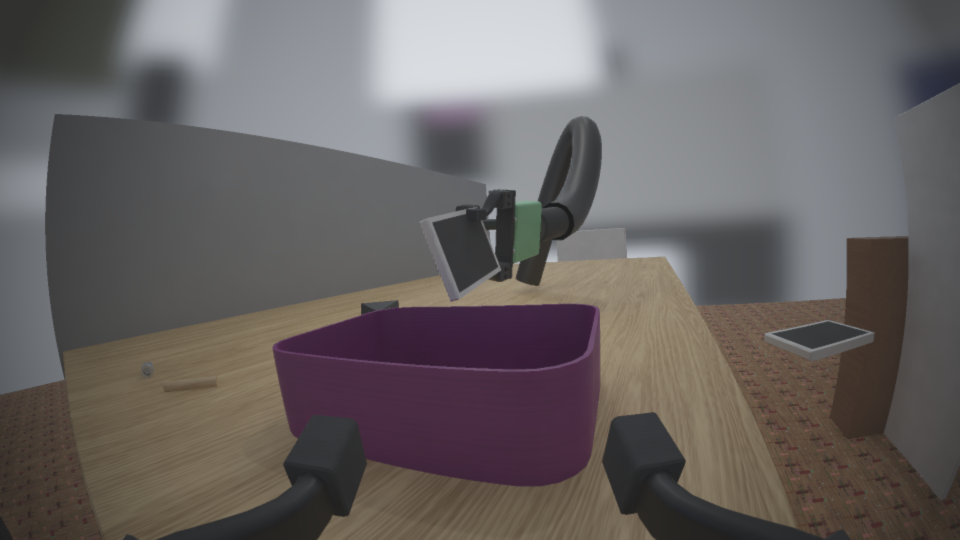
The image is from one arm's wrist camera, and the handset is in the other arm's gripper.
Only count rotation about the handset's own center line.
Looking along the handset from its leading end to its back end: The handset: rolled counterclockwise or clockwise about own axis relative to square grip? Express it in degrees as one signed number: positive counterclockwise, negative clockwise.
24.4

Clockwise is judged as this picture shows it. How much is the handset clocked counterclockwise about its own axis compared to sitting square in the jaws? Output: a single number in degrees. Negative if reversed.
24.4
